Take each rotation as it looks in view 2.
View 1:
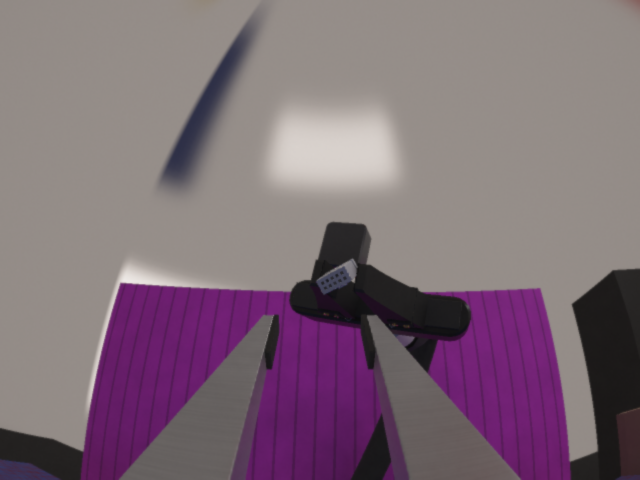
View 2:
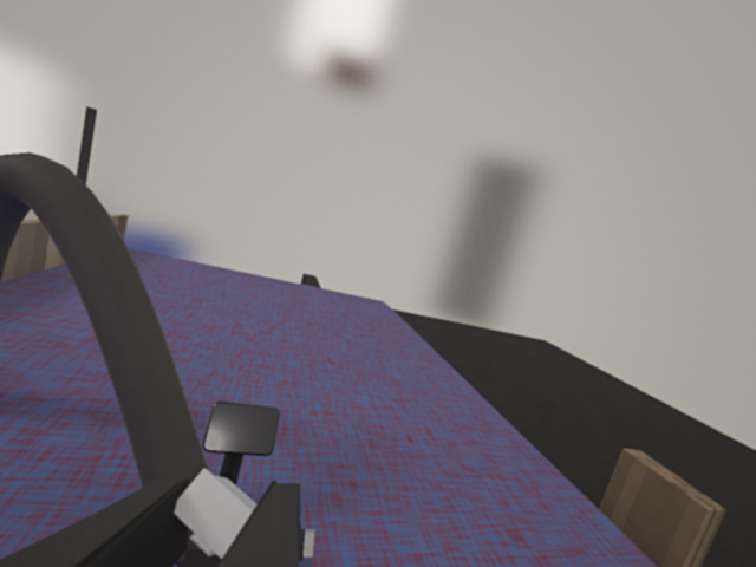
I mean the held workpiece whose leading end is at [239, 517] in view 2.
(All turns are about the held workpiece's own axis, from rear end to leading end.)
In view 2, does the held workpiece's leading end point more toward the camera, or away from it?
away
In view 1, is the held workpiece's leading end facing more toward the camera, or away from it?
toward
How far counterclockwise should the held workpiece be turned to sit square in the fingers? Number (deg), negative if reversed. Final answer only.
32
